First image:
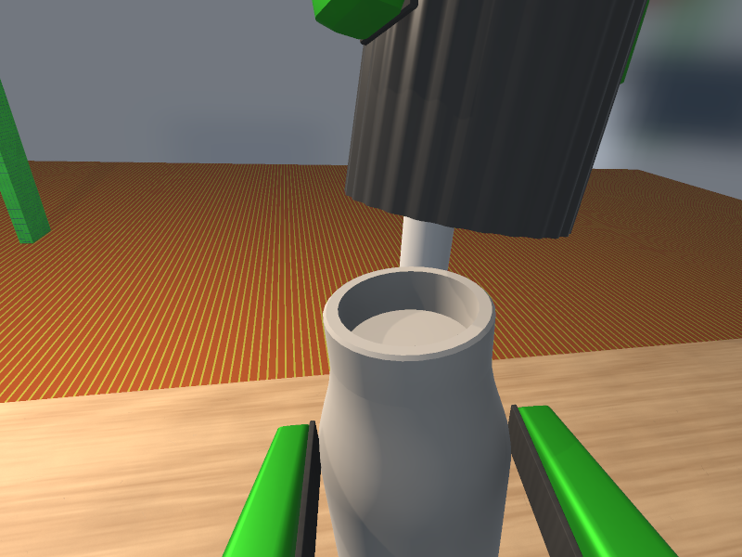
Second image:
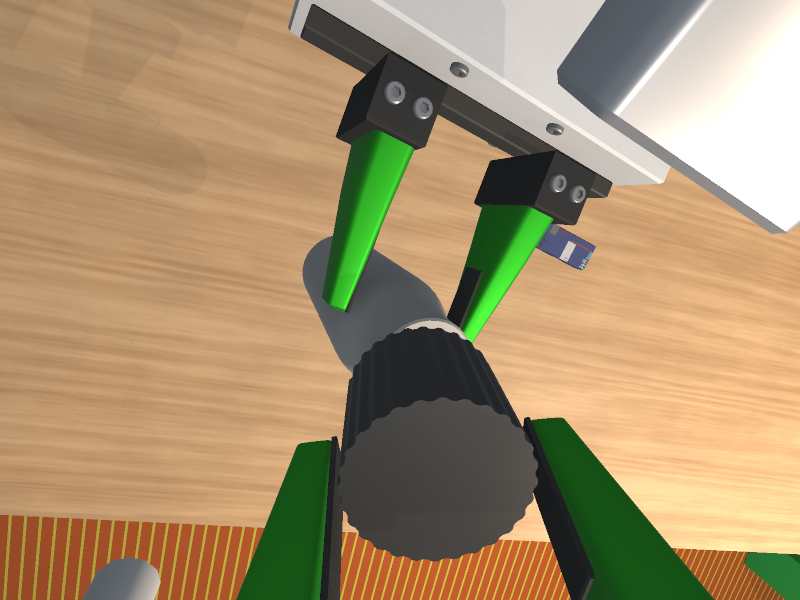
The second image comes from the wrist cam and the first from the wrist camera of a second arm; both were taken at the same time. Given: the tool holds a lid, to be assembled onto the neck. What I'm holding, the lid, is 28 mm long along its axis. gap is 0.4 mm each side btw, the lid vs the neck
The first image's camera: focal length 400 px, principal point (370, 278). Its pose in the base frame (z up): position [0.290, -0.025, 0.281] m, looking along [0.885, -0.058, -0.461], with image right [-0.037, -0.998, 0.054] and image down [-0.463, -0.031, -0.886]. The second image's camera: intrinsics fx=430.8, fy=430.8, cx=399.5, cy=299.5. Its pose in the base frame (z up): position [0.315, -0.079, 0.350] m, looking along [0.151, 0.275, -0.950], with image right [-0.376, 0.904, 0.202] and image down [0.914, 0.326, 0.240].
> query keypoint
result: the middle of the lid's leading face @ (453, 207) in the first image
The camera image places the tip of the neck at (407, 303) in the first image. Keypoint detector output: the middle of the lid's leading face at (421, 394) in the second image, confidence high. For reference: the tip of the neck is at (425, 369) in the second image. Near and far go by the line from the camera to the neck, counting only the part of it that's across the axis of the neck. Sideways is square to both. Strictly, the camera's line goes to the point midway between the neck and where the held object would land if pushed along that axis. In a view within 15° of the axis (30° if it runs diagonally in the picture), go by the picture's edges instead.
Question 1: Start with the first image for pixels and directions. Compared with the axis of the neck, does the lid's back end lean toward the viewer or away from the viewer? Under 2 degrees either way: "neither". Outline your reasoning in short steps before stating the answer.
If it were straight, the lid would be seen about 72° from end-on
It's seen about 83° from end-on
Its back end leans 83 - 72 = 11° away from the viewer, so its leading end points toward the viewer
Answer: Away
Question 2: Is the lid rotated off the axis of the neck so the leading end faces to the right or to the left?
Left
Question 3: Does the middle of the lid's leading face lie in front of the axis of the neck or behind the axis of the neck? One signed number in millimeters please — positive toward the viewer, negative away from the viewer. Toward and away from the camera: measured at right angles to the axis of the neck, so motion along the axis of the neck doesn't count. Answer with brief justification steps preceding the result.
The first image: leading end at (453, 207), neck at (407, 303)
The second image: leading end at (421, 394), neck at (425, 369)
Let g be the gap along the axis, d the offset away from the first image's camera, and s the offset to the right in the first image
s ≈ 7.4 mm
In the first image it looks 14.2 mm out along the axis: 0.85 g + 0.52 d - 0.03 s = 14.2
In the second image it looks -4.4 mm across the axis (right is positive): -0.94 d - 0.34 s = -4.4
Solving: g = 15.7 mm, d = 2.0 mm
Answer: -2.0
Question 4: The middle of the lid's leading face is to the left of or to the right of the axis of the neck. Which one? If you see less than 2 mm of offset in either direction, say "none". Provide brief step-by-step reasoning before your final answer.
Leading end at (453, 207), neck at (407, 303)
Gap along the axis ≈ 15.7 mm
Pushed straight on, it lands at (451, 296)
Its miss has a component of 44.1 px to the right
Scale that way ≈ 5.96 px/mm
Offset = 44.1 / 5.96 = 7.4 mm
Answer: Right
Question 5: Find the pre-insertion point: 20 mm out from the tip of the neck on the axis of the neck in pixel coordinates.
(402, 185)
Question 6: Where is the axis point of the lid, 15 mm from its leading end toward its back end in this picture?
(476, 101)
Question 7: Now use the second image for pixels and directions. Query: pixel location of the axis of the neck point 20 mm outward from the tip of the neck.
(458, 407)
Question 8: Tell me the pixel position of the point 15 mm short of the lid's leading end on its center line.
(429, 435)
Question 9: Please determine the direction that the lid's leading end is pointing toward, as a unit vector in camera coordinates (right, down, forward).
[-0.05, -0.32, 0.94]
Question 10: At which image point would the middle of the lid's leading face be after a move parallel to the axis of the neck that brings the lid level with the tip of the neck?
(399, 365)
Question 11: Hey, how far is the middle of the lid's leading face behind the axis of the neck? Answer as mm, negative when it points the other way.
-6.1
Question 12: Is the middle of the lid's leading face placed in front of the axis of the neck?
Yes
